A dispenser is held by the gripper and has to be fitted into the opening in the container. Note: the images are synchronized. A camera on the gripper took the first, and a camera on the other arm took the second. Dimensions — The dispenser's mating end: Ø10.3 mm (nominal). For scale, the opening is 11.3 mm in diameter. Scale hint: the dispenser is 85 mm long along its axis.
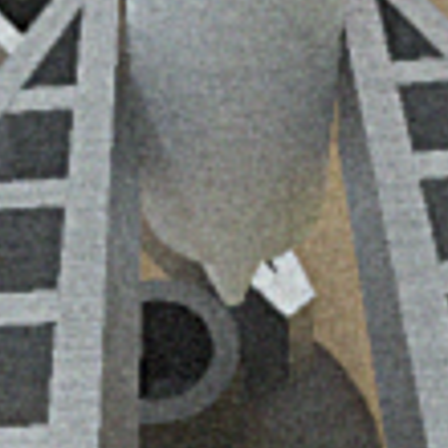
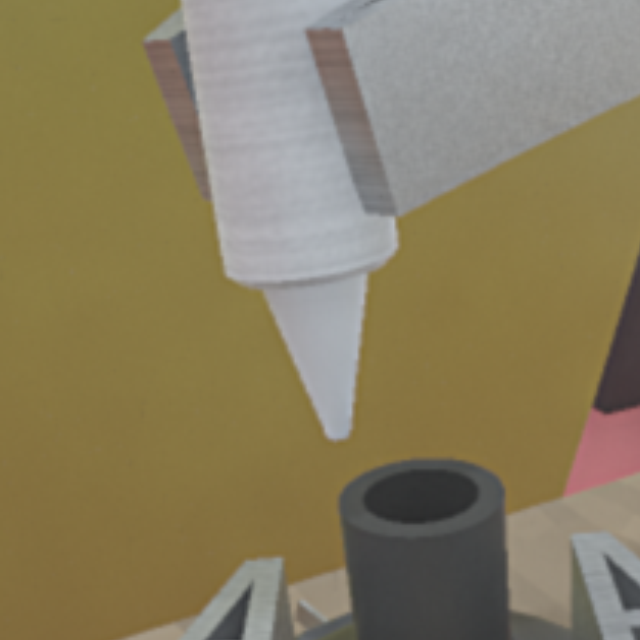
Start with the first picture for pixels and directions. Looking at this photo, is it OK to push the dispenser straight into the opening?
Not yet. Swing the dispenser's back end 3 degrees left, pivoting on its tip. Shift the dispenser 7.9 mm left and 1.6 mm closer to the camera. Then push it straight in.
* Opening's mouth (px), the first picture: (155, 349)
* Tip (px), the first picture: (232, 295)
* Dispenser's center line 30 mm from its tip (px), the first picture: (233, 100)
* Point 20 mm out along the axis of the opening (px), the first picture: (134, 238)
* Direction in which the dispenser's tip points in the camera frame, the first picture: [-0.02, 0.70, 0.72]
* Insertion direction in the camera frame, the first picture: [0.04, 0.70, 0.72]
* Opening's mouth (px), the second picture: (421, 495)
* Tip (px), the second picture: (338, 435)
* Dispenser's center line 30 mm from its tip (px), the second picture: (292, 126)
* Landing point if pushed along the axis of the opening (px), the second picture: (344, 486)
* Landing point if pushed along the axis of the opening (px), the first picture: (234, 324)
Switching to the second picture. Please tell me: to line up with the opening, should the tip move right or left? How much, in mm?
Right, 7.3 mm
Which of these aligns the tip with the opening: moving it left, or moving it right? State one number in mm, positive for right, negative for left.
+7.3
